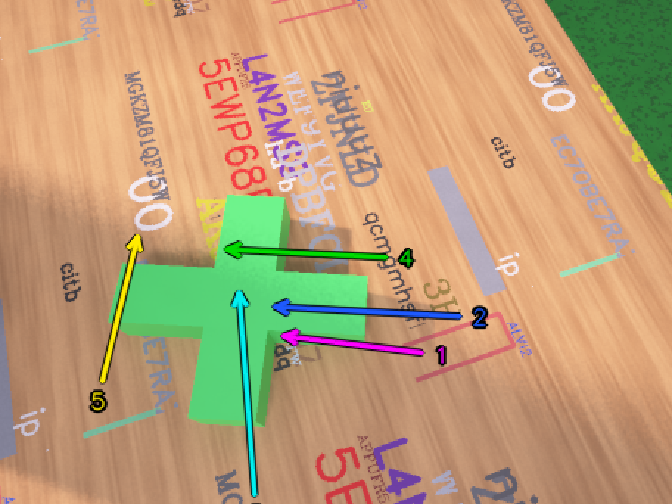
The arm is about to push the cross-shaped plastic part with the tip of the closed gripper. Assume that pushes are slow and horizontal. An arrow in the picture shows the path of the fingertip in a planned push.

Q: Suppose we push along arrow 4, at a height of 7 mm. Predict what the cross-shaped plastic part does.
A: It slides, and turns counterclockwise by about 30° (seen from above).

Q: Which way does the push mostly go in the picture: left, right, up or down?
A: left
